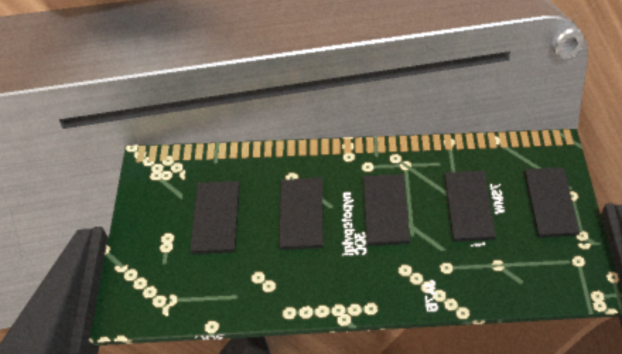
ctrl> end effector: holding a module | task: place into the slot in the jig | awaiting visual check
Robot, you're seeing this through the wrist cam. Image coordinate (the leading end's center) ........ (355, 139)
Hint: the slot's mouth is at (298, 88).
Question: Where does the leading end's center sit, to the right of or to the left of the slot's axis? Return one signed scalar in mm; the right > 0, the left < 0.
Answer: 6.2
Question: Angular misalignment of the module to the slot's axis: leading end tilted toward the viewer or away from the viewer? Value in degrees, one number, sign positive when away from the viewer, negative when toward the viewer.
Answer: -13
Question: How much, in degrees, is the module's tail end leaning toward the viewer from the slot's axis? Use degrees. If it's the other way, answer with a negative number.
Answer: -13
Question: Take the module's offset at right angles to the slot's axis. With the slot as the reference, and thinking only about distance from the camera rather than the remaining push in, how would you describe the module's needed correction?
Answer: Closer to the camera
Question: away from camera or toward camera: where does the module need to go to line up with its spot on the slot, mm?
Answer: toward camera, 9.2 mm
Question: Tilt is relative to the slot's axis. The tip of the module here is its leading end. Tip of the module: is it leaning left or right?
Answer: Right.
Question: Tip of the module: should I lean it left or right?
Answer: Left.
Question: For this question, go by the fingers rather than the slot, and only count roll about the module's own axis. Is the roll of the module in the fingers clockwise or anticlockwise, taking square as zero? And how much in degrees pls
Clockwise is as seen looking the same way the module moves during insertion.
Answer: 0 degrees
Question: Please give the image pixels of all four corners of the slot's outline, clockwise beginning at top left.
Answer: (68, 117), (502, 52), (501, 61), (72, 127)
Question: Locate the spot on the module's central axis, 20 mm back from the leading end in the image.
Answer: (360, 230)
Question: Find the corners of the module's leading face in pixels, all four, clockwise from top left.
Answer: (136, 144), (566, 128), (565, 134), (138, 150)
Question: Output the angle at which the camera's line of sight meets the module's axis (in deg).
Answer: 48
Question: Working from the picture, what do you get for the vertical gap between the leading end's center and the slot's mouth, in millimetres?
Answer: 8.1
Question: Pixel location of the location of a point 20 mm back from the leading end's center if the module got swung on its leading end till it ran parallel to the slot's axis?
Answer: (383, 203)
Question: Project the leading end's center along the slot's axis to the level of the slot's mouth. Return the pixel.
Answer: (346, 117)
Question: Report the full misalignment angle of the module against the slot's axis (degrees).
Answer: 20
